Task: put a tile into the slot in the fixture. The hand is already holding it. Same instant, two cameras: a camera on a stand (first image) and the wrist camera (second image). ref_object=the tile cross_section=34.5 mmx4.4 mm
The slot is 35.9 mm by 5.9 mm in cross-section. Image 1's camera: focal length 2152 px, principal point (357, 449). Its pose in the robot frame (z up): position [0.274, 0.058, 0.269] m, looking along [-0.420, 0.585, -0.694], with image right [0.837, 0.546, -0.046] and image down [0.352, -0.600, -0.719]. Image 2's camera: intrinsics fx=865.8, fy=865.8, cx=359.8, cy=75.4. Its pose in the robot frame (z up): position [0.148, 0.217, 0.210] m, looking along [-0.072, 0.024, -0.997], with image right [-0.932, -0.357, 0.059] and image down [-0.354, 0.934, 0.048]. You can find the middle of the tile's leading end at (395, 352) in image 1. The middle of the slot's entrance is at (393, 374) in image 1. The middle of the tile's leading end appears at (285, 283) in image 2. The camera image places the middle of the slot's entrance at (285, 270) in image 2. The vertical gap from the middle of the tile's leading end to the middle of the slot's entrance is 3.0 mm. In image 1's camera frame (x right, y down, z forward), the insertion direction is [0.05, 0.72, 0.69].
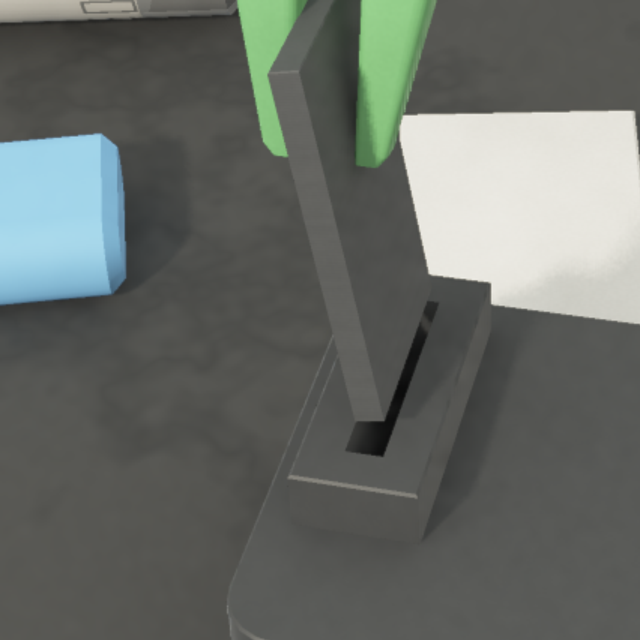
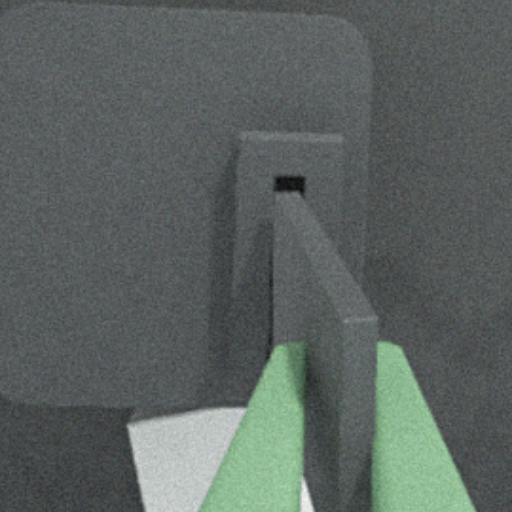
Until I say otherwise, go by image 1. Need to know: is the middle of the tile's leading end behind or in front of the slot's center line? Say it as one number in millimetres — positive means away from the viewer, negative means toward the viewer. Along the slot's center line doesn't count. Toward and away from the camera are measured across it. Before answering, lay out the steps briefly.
Image 1: tip at (395, 352), slot at (393, 374)
Image 2: tip at (285, 283), slot at (285, 270)
Let g be the gap along the axis, d the offset away from image 1's camera, and s the offset to the right in image 1
s ≈ 0.4 mm
In image 1 it looks 3.2 mm out along the axis: 0.74 g + 0.67 d = 3.2
In image 2 it looks 2.3 mm out along the axis: 0.27 g + 0.91 d + 0.31 s = 2.3
Solving: g = 3.0 mm, d = 1.5 mm
So: 1.5
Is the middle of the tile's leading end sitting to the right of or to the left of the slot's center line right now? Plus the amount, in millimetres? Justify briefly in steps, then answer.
Tip at (395, 352), slot at (393, 374)
Gap along the axis ≈ 3.0 mm
Pushed straight in, it lands at (396, 367)
Its miss has a component of 2.5 px to the right
Scale that way ≈ 6.54 px/mm
Offset = 2.5 / 6.54 = 0.4 mm
So: 0.4 mm right
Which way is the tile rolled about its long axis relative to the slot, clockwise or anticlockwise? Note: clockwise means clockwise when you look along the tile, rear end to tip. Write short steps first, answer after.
Across its tip, its midline runs from (381, 353) to (409, 352)
Matched to the slot, that would run from (381, 352) to (409, 352)
So it's rolled about 2° anticlockwise
So: anticlockwise
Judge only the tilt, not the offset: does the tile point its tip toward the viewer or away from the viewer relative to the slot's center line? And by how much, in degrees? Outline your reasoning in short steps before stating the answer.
If it were straight, the tile would be seen about 49° from end-on
It's seen about 56° from end-on
Its rear end leans 56 - 49 = 7° away from the viewer, so its tip points toward the viewer
So: 7 degrees toward
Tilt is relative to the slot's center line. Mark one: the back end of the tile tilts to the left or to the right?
left
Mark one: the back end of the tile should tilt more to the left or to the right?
right
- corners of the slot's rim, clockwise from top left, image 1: (403, 297), (439, 302), (383, 457), (344, 451)
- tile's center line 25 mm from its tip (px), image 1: (362, 214)
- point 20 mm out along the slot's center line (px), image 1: (389, 272)
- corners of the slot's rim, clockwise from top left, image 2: (273, 174), (305, 175), (297, 365), (266, 364)
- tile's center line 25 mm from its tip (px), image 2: (308, 340)
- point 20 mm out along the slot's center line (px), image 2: (282, 303)
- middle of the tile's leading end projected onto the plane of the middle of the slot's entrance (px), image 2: (285, 278)
